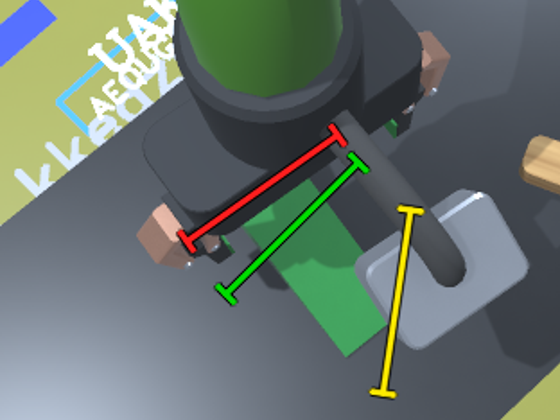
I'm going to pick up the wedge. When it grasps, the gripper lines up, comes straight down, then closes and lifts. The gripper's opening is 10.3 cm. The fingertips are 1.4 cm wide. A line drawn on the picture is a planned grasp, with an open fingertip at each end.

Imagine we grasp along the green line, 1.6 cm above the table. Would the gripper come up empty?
No
